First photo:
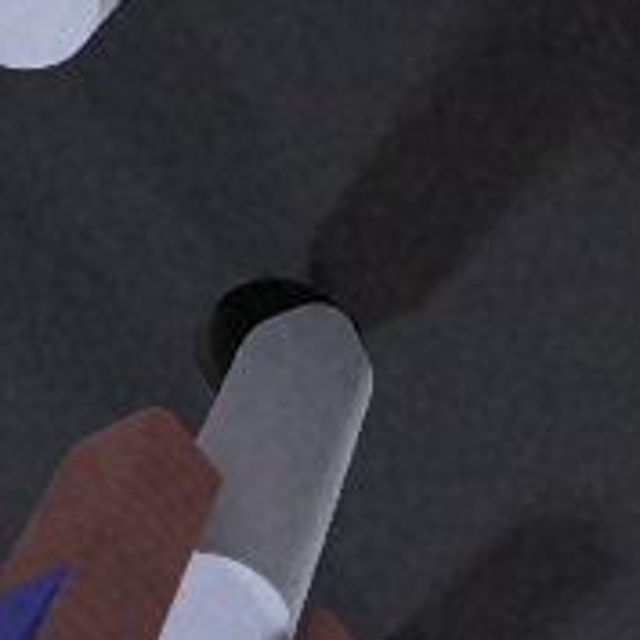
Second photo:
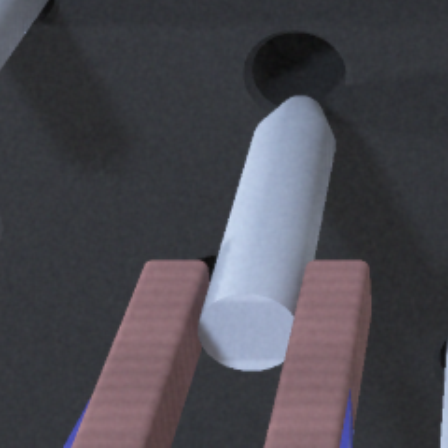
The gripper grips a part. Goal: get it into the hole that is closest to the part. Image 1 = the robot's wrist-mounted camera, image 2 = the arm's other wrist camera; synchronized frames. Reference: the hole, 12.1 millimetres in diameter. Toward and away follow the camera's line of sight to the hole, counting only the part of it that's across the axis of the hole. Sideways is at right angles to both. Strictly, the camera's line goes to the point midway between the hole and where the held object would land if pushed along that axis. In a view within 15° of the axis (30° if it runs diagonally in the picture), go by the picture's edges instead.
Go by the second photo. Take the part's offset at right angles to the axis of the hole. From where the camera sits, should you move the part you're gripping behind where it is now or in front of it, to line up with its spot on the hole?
In front
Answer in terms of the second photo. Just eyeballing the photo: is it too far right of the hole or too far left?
It's too far right.
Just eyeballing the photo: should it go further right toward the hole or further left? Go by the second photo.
It should go further left.
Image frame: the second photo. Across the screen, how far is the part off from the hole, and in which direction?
1.7 mm to the right
